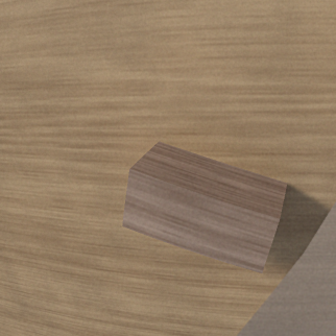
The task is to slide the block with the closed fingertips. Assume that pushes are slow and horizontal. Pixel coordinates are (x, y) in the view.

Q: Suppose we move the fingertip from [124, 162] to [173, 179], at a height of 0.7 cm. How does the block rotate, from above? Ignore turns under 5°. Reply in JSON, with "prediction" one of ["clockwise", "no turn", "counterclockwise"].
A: {"prediction": "no turn"}
